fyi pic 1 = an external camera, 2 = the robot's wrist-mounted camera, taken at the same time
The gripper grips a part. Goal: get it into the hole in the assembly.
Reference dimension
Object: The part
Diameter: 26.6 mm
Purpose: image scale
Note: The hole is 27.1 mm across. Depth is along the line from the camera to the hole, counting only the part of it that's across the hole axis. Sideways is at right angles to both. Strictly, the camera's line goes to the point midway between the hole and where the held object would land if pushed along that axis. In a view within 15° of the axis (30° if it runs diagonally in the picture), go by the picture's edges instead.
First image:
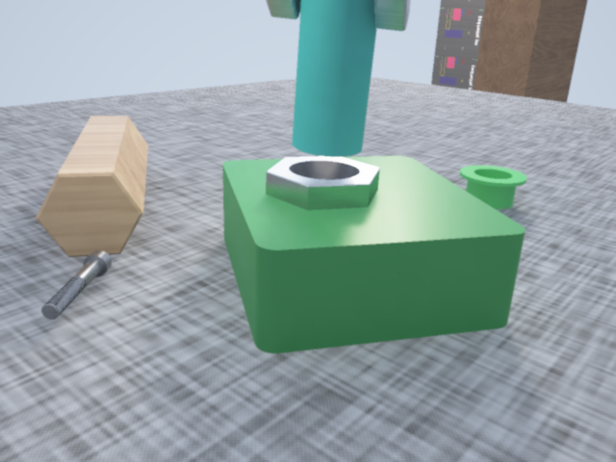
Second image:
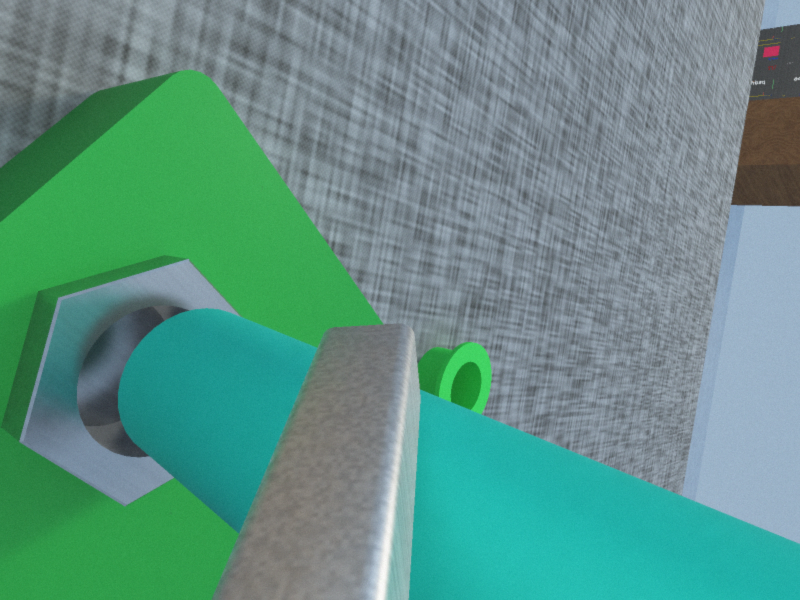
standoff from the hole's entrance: 8.5 mm
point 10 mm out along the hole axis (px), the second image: (188, 394)
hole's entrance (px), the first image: (324, 169)
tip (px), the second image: (198, 384)
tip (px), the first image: (327, 145)
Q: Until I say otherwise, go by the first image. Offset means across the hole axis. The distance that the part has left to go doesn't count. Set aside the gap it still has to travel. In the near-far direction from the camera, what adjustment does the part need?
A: Move it nearer the camera.
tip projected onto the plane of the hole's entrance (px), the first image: (325, 167)
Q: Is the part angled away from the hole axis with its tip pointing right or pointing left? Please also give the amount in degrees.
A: 2° left
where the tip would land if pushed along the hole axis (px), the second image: (173, 374)
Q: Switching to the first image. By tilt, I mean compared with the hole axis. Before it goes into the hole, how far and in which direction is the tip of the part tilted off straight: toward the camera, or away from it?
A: 4° away from the camera
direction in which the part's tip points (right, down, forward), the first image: [-0.08, 0.90, 0.44]
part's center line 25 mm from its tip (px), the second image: (284, 436)
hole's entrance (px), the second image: (158, 381)
